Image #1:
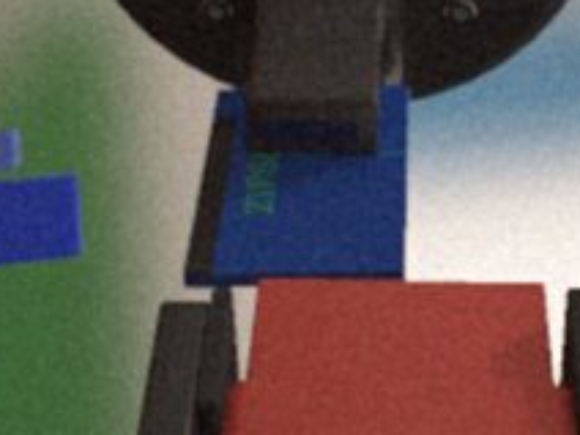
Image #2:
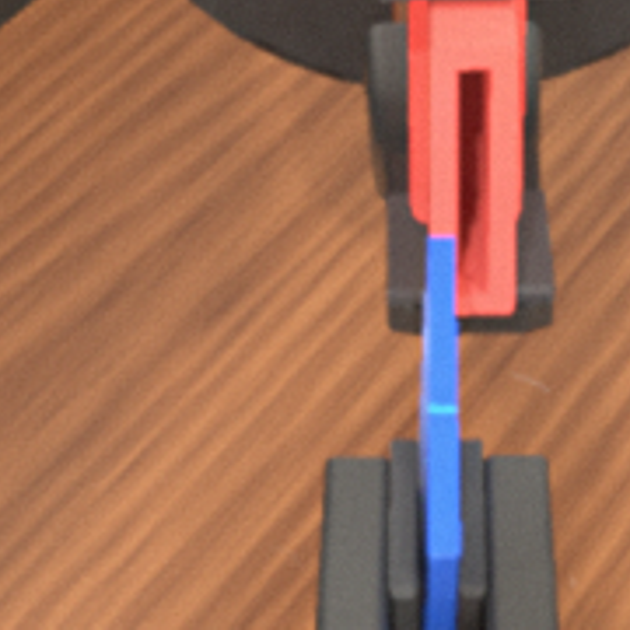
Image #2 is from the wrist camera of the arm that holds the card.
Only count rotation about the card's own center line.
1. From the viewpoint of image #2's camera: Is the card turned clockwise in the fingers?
yes
